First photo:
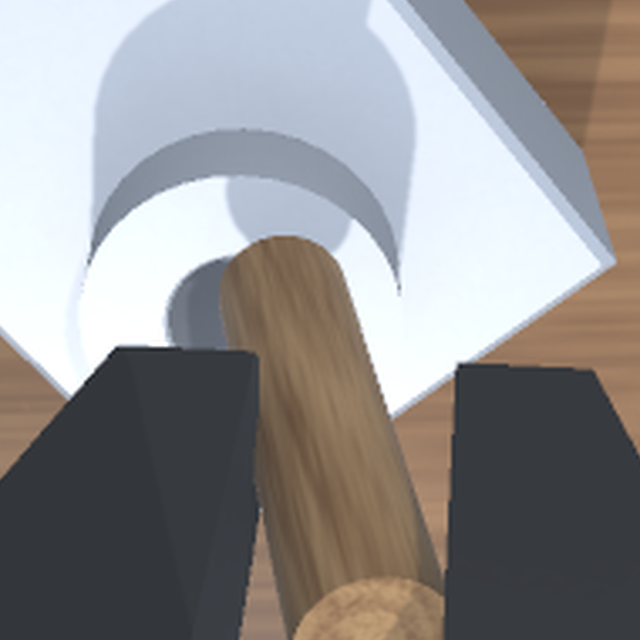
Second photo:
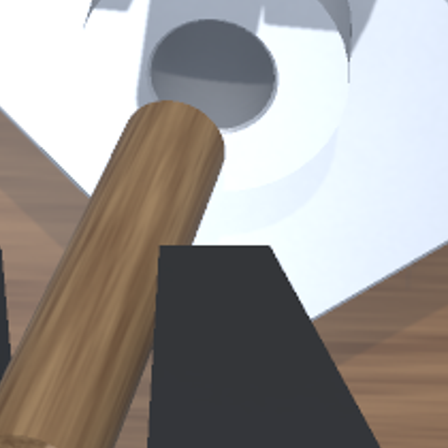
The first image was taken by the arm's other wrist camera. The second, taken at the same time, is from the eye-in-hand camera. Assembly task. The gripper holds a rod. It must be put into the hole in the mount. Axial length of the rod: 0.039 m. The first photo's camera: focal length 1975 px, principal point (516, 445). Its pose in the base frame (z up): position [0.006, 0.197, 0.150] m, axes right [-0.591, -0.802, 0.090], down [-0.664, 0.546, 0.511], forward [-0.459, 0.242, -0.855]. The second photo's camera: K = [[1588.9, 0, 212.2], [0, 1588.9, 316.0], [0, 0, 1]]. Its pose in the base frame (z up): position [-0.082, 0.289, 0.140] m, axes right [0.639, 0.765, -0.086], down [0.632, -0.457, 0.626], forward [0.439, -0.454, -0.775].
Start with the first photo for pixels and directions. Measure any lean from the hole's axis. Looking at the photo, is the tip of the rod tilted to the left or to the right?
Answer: To the left.

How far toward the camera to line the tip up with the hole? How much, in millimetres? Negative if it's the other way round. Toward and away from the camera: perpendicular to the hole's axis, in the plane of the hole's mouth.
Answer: -4.3

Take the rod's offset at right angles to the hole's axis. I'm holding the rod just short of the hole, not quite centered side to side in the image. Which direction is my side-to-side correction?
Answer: Leftward.
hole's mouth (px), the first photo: (242, 324)
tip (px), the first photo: (282, 293)
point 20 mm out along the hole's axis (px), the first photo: (232, 480)
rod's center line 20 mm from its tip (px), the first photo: (324, 450)
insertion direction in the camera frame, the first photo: [-0.09, -0.51, 0.85]
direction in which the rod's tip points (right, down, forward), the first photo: [-0.22, -0.51, 0.83]
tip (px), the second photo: (174, 146)
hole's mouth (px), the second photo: (212, 78)
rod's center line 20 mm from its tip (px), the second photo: (107, 298)
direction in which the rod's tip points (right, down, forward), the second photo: [0.21, -0.61, 0.76]
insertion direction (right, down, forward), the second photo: [0.09, -0.63, 0.78]
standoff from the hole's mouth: 3.6 mm
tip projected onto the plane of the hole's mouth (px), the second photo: (178, 121)
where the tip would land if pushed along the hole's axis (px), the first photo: (283, 269)

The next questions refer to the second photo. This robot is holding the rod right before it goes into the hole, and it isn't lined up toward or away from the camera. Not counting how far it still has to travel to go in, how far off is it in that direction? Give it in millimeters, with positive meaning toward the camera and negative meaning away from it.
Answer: -4.6 mm

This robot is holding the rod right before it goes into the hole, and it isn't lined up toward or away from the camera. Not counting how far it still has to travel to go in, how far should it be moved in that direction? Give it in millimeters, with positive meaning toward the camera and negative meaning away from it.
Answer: +4.6 mm

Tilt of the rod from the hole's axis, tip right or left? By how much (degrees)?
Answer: 7.3° right

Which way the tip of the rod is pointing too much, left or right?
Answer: It points too much to the right.
